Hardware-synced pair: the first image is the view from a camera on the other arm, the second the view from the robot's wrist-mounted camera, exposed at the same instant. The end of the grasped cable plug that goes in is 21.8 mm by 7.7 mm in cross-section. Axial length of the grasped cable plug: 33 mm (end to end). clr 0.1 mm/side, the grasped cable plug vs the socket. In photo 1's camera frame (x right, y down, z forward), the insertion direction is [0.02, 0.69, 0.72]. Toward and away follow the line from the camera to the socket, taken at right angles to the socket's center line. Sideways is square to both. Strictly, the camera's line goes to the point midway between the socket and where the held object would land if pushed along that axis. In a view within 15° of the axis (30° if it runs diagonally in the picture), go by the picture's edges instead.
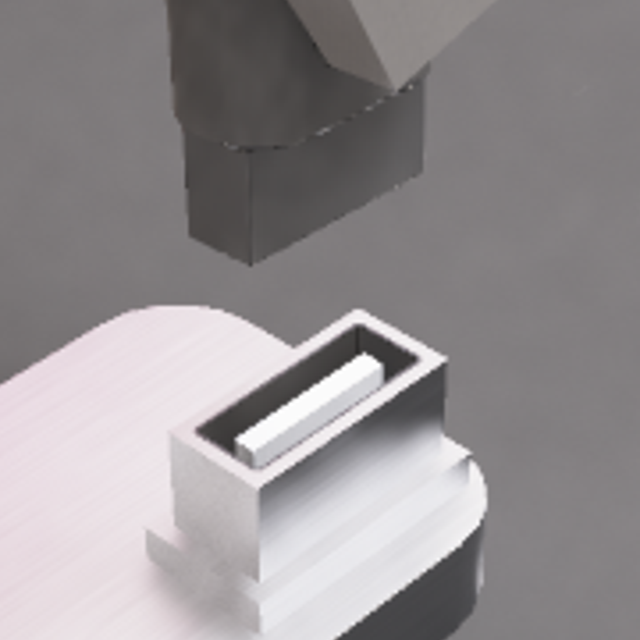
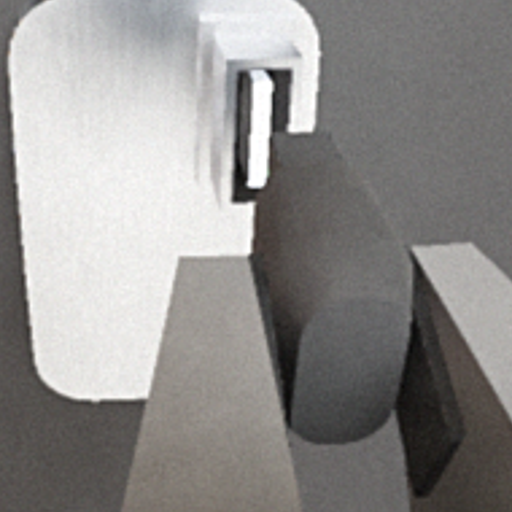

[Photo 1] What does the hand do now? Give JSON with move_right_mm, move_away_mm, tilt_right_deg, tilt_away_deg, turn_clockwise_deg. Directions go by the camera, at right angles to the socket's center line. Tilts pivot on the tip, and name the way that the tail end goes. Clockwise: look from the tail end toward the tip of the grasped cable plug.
{"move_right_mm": 0.1, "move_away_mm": 0.0, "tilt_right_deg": 1, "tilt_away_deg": -5, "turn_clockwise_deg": 0}
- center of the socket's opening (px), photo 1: (309, 394)
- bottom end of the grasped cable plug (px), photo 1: (308, 205)
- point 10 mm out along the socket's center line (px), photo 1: (309, 307)
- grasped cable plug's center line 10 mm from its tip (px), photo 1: (305, 98)
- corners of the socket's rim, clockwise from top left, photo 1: (195, 431), (358, 324), (420, 359), (257, 469)
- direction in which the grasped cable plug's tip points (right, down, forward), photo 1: [0.04, 0.75, 0.66]
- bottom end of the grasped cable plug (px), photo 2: (292, 209)
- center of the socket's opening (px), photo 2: (261, 138)
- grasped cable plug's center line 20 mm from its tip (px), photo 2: (322, 297)
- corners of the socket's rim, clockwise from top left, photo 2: (238, 71), (291, 69), (281, 199), (232, 202)
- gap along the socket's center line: 20.9 mm
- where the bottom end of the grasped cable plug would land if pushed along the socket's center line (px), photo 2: (260, 138)
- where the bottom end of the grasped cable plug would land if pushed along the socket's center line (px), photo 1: (309, 394)
